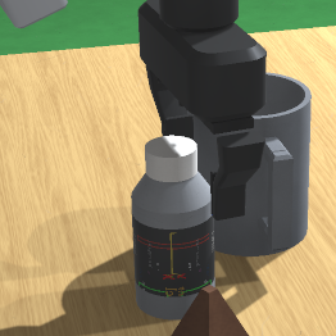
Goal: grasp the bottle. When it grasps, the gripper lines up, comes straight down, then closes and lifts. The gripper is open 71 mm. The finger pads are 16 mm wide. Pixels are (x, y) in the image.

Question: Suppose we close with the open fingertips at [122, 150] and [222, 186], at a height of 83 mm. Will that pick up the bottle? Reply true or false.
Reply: true
